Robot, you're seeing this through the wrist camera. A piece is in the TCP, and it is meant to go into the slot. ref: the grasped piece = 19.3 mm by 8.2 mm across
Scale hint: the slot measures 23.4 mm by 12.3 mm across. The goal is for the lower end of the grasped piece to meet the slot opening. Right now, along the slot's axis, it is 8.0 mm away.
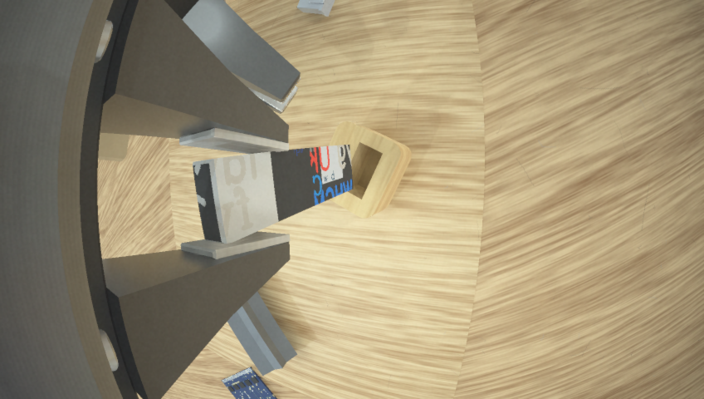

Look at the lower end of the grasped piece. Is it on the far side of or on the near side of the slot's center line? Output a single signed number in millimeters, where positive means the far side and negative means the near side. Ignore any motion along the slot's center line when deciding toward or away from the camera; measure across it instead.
5

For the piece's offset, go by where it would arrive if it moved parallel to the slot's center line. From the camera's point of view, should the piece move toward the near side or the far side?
Toward the near side.

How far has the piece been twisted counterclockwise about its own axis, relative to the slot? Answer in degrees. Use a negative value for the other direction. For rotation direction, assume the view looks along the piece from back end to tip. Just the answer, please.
28

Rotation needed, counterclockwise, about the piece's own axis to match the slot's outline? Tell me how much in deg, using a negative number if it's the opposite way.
-28

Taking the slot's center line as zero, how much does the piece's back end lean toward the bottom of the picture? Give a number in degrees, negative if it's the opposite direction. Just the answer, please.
5
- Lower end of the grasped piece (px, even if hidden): (343, 166)
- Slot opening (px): (360, 170)
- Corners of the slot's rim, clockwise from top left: (359, 142), (382, 153), (361, 199), (339, 187)
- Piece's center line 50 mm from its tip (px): (270, 185)
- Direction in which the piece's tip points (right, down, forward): [0.40, -0.20, 0.90]
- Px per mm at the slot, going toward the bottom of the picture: 2.2
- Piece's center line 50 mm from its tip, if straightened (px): (269, 169)
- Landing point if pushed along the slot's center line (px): (351, 166)
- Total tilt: 5 degrees
